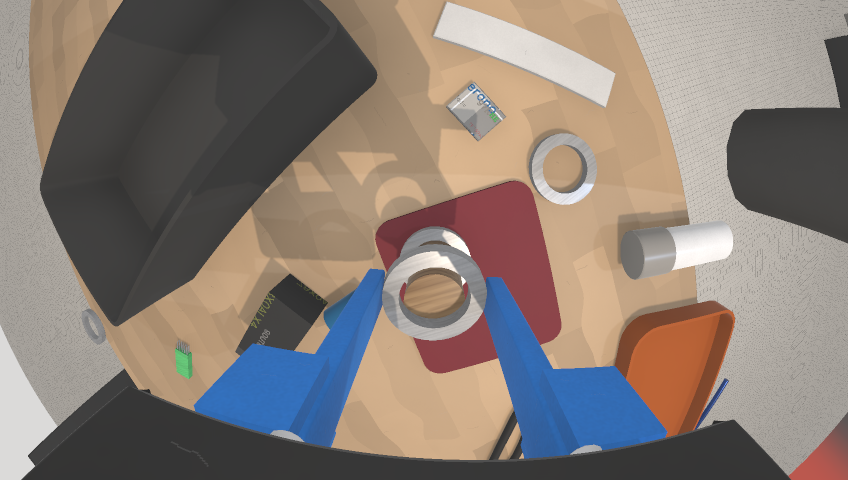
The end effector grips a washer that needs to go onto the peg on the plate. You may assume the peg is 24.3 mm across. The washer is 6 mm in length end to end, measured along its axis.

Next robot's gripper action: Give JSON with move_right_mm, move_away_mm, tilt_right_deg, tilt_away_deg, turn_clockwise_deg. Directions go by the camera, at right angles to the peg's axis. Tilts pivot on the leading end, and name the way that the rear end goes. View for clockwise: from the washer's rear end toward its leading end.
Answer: {"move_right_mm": 0.3, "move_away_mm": 6.7, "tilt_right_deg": -4, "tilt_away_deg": -8, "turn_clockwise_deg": 0}
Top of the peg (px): (434, 303)
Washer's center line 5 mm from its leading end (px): (434, 297)
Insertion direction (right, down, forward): [0.04, -0.25, 0.97]
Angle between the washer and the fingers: 11°
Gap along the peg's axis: 2.9 mm
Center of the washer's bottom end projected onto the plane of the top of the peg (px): (434, 287)
